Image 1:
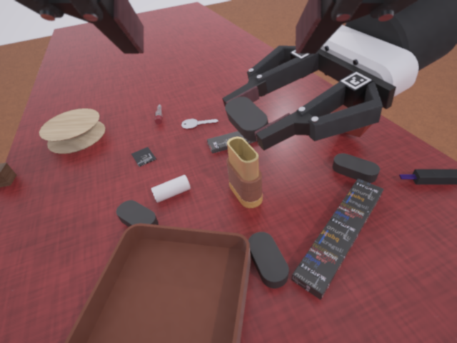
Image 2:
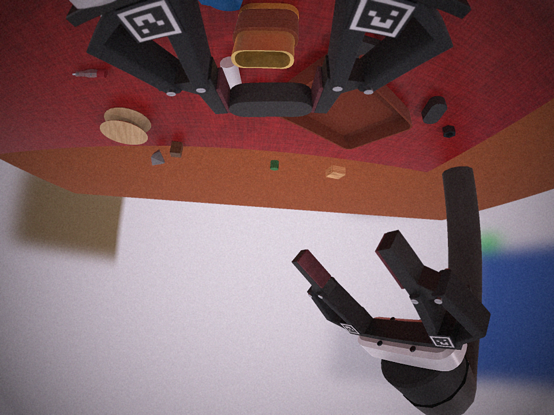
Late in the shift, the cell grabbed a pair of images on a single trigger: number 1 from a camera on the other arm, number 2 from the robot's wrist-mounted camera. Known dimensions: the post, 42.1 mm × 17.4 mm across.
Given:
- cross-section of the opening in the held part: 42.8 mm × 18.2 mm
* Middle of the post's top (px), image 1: (242,149)
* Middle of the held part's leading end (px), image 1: (248,123)
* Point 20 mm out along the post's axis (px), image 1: (241,131)
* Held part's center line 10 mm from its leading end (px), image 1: (245,114)
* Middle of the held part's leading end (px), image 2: (270,91)
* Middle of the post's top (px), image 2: (262,59)
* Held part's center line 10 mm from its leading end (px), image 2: (270,106)
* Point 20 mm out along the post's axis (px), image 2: (259,80)
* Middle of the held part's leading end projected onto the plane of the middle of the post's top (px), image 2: (274,56)
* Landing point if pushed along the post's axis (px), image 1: (249,152)
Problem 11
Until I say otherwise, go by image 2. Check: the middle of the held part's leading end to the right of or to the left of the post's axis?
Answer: Right
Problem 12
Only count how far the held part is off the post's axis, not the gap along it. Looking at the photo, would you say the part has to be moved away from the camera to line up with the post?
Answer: Yes
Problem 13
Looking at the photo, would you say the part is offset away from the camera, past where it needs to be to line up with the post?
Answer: No
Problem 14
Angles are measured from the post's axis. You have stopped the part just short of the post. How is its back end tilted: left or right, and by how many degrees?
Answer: Right, 4°
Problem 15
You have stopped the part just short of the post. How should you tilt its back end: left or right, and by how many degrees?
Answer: Left, 4°
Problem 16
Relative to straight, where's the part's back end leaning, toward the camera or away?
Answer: It's leaning away from the camera.
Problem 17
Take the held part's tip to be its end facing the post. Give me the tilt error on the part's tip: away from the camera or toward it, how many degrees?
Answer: Toward the camera, 11°
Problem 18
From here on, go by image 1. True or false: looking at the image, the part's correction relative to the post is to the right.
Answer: False
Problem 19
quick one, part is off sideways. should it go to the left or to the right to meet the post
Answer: to the left
